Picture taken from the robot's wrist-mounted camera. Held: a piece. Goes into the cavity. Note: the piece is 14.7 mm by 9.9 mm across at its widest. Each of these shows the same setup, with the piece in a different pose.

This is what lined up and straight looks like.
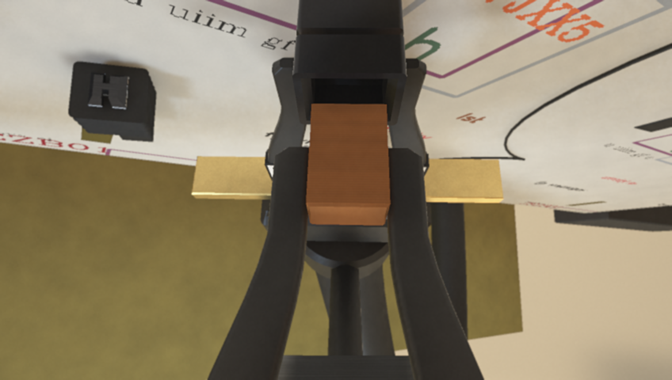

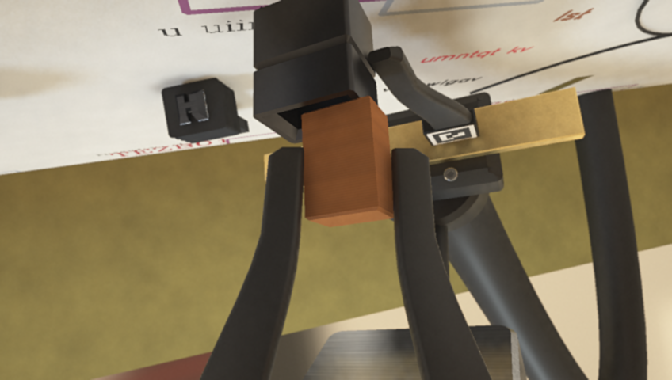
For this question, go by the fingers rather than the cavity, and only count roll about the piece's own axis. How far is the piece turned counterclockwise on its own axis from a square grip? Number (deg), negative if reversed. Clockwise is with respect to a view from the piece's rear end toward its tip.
25
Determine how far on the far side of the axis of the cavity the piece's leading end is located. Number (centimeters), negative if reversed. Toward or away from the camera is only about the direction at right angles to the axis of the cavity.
-0.29
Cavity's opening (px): x=318, y=120

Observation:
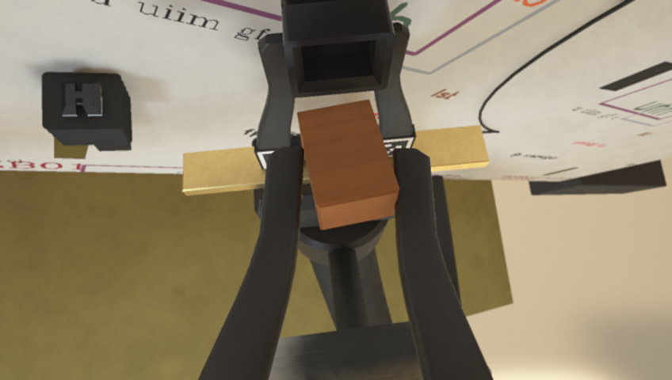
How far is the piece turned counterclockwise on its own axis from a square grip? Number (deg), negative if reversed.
1
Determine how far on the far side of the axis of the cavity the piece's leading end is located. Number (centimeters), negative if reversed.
0.23
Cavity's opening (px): x=339, y=68
